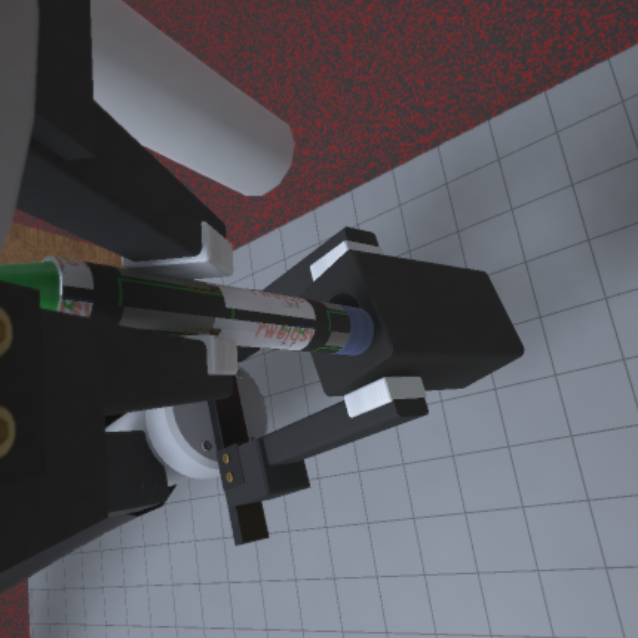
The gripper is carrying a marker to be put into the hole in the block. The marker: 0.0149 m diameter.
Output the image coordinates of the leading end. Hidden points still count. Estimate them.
[356, 331]
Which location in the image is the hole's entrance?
[338, 321]
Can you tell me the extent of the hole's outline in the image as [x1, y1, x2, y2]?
[319, 293, 359, 350]
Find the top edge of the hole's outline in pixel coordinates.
[340, 292]
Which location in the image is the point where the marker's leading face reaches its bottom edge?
[355, 352]
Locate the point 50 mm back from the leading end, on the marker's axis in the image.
[233, 316]
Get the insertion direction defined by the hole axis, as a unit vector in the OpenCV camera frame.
[0.78, 0.00, 0.62]
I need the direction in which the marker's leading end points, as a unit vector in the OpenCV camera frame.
[0.72, 0.05, 0.70]
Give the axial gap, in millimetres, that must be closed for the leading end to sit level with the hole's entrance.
2.5 mm
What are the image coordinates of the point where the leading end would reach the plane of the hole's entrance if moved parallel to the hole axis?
[362, 332]
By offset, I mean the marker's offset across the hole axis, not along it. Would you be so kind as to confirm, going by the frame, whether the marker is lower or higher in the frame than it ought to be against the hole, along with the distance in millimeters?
Lower, 2.9 mm
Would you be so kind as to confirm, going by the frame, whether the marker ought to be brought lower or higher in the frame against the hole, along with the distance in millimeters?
Higher, 2.9 mm
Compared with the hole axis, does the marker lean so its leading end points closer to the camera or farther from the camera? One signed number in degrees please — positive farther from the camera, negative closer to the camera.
5
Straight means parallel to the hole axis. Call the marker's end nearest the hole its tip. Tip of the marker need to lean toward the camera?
Yes
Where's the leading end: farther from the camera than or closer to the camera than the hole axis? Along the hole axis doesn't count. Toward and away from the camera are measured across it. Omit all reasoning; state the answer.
Closer
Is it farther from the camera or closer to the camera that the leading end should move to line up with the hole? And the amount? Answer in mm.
Farther, 10.9 mm
